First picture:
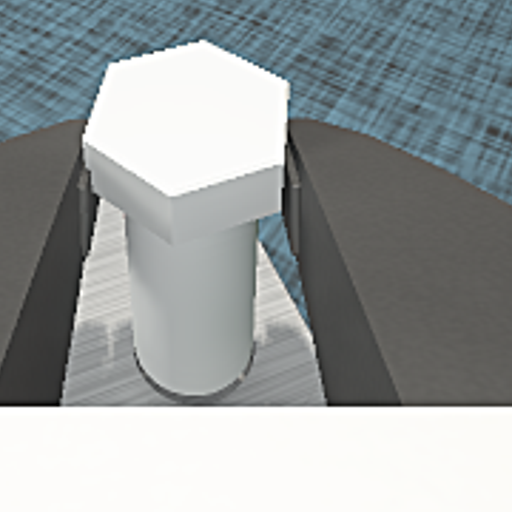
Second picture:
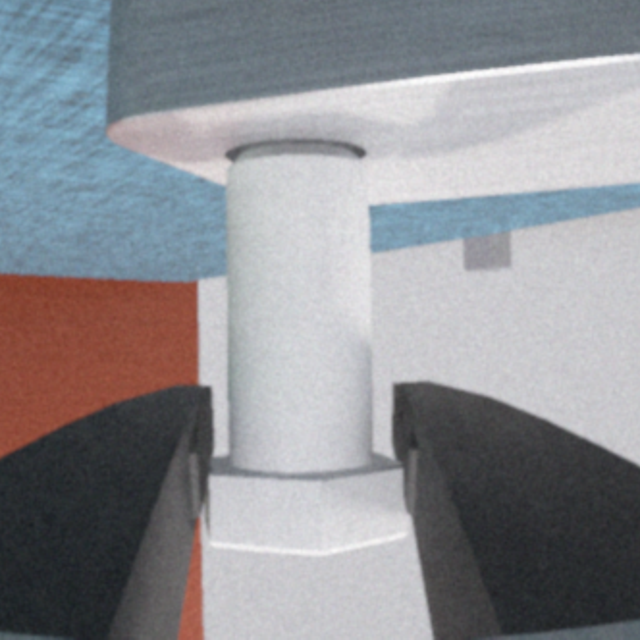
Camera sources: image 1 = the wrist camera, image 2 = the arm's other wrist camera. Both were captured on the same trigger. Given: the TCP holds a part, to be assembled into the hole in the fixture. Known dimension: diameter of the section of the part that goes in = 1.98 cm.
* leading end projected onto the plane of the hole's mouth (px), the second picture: [296, 155]
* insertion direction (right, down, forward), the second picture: [-0.01, -0.98, 0.19]
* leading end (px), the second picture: [296, 156]
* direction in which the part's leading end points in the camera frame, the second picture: [-0.01, -0.98, 0.19]
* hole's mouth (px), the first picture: [193, 343]
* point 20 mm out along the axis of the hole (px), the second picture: [298, 297]
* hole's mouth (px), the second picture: [295, 155]
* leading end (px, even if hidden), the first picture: [193, 342]
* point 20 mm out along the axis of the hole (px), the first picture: [192, 265]
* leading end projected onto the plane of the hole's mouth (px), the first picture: [193, 343]
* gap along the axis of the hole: 0 mm
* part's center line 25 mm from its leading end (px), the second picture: [299, 334]
